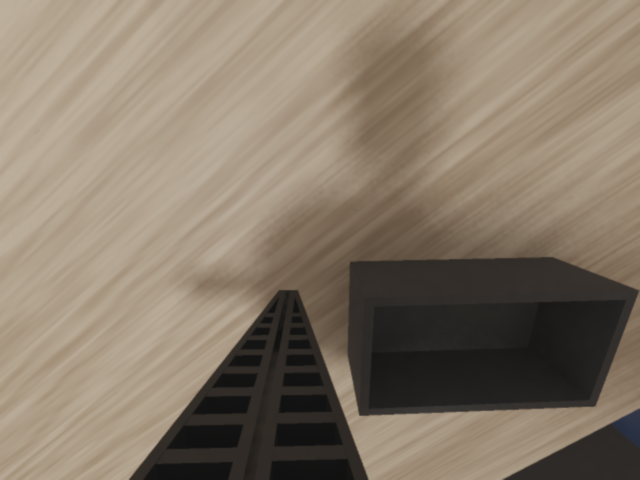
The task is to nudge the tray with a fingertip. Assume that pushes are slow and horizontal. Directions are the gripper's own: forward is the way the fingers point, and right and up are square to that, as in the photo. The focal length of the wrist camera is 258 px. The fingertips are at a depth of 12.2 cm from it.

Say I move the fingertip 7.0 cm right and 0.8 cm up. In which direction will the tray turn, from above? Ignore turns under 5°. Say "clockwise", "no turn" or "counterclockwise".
clockwise

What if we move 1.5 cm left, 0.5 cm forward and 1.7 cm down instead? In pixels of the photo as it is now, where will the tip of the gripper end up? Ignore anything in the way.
(261, 327)
